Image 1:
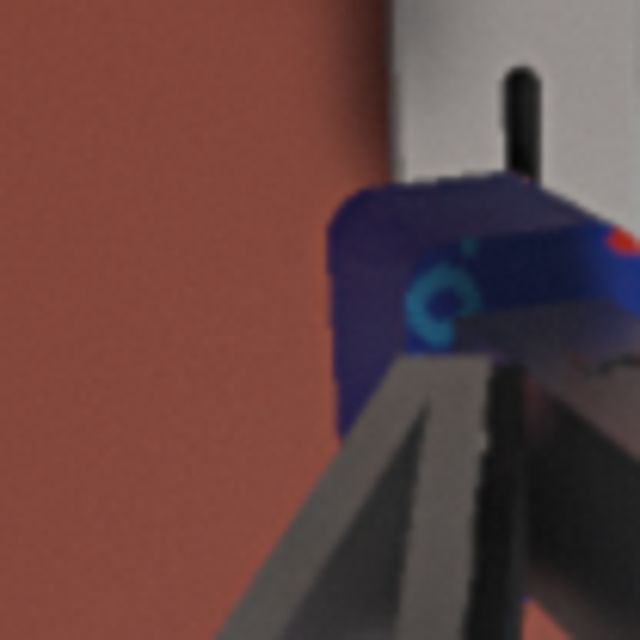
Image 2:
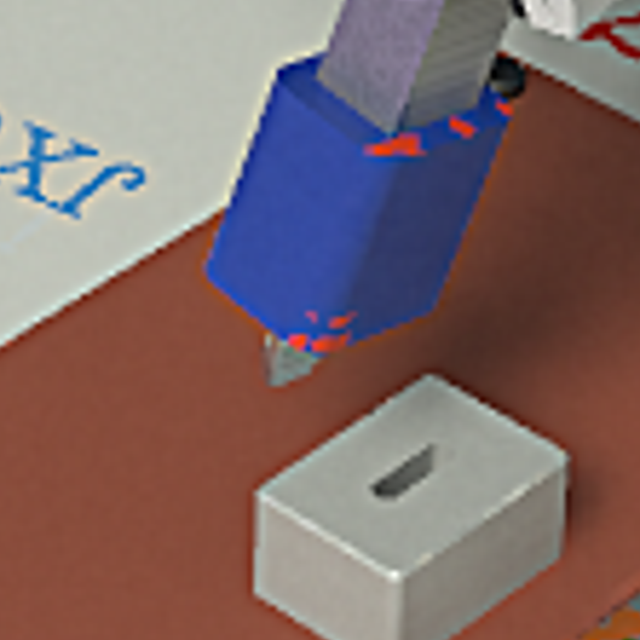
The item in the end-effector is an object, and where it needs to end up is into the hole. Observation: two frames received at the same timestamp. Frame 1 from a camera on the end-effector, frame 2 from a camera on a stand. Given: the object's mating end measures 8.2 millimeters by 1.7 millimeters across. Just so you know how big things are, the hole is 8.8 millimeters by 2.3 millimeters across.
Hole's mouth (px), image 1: (522, 134)
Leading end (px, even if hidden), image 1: (407, 311)
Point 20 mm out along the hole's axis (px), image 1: (562, 272)
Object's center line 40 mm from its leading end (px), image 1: (615, 475)
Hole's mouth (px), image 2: (413, 471)
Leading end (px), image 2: (286, 377)
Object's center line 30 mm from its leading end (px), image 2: (407, 62)
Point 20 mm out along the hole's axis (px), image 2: (424, 264)
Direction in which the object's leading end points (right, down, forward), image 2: [-0.28, 0.88, 0.38]
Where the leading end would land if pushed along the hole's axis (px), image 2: (282, 465)
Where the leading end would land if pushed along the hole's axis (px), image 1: (396, 250)
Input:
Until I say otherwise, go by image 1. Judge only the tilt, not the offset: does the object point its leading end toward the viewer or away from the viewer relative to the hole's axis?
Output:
Away
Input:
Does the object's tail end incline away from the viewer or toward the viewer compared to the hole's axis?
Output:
Toward
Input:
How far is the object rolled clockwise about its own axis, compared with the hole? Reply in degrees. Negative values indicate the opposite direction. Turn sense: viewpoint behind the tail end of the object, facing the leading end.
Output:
0.0
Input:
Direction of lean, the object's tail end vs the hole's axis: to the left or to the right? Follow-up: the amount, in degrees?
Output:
Right, 12.2°
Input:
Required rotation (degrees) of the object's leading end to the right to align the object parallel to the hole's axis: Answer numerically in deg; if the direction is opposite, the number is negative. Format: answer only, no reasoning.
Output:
12.2
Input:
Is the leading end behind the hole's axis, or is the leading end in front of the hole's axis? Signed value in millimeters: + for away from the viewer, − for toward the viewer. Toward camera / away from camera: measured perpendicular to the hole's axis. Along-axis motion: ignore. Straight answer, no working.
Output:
5.2
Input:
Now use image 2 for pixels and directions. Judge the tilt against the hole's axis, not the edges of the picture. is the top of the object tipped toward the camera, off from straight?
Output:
no
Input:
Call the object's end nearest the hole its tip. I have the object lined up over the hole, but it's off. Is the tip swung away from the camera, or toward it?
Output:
Toward the camera.
